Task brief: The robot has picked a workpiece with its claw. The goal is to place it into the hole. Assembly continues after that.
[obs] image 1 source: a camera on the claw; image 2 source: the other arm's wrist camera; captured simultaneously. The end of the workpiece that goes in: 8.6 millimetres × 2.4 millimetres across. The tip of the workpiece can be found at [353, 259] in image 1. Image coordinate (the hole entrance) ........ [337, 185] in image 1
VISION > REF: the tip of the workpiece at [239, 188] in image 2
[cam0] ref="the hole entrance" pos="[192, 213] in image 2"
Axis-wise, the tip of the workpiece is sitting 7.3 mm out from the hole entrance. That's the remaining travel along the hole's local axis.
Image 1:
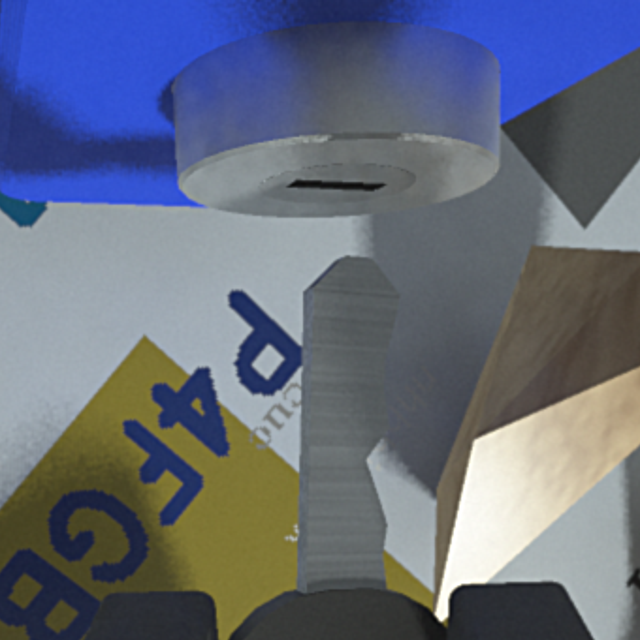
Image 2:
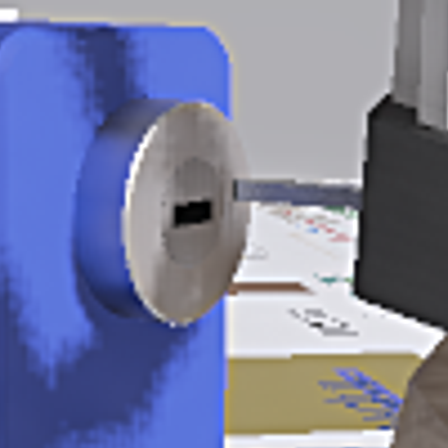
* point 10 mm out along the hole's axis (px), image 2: [256, 219]
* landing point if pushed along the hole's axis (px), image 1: [351, 174]

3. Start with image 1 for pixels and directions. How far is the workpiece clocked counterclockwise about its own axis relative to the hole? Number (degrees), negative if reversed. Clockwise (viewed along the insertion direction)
-1.5
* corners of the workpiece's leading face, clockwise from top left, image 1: [334, 260], [346, 255], [372, 258], [360, 263]

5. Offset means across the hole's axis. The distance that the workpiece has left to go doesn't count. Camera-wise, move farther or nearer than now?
Farther

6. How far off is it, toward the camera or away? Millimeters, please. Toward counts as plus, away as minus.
+3.6 mm
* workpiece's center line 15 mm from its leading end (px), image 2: [335, 194]
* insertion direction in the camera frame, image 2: [-0.85, -0.10, 0.51]
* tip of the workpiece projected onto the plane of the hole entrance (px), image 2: [192, 184]

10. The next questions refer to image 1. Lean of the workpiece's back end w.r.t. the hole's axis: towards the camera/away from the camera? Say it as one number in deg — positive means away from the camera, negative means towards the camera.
-3.1

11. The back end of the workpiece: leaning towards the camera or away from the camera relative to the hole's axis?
towards

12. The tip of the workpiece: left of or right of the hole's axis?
right

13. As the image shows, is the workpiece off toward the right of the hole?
Yes
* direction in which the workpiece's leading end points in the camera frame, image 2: [-0.81, -0.08, 0.58]
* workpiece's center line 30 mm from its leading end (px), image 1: [343, 584]

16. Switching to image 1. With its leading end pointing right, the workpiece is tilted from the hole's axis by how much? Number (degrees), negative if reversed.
3.2

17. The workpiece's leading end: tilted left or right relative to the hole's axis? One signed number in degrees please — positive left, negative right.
-3.2
